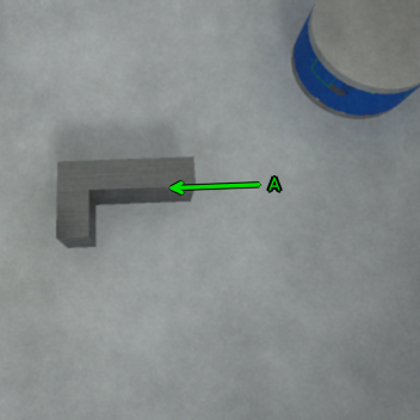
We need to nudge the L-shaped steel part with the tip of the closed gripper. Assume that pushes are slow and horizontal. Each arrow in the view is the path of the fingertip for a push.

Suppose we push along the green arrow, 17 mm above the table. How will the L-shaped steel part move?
It slides along with almost no turn.
